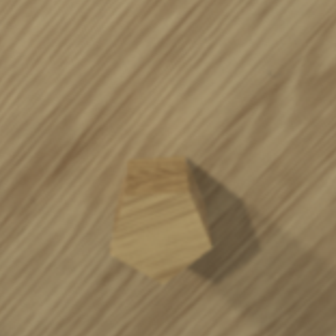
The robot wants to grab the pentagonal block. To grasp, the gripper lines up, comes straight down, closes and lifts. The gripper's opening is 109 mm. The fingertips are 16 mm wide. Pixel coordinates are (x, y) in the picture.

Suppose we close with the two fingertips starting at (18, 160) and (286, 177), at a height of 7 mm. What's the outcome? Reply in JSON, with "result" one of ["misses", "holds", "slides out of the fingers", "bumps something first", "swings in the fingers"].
{"result": "holds"}
